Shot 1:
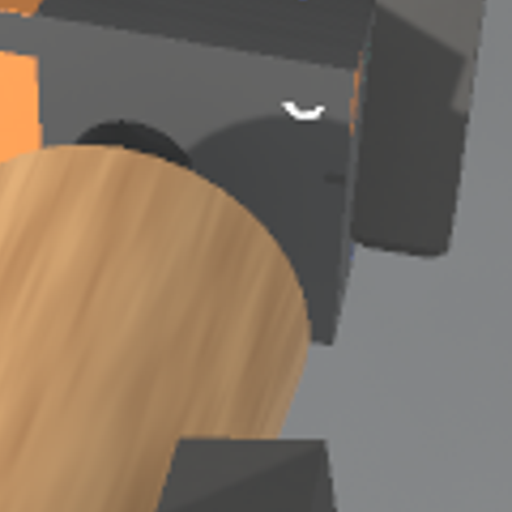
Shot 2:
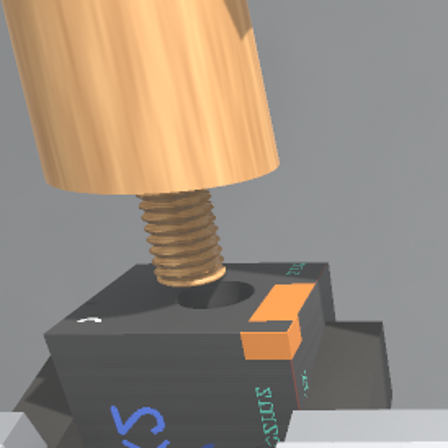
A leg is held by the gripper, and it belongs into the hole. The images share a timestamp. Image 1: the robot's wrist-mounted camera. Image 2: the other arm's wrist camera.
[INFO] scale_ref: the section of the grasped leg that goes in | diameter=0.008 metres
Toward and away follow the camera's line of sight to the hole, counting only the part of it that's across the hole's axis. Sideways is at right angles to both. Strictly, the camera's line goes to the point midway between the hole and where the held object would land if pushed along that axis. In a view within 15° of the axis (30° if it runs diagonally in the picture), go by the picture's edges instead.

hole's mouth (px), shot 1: [134, 180]
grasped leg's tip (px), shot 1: [165, 209]
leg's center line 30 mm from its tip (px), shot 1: [53, 487]
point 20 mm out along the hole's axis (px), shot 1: [64, 349]
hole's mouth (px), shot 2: [215, 294]
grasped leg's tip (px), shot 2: [192, 276]
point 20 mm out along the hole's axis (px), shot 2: [177, 116]
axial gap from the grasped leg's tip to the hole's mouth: 2.1 mm
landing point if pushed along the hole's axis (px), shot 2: [195, 292]
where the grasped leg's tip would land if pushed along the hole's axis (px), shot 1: [171, 193]
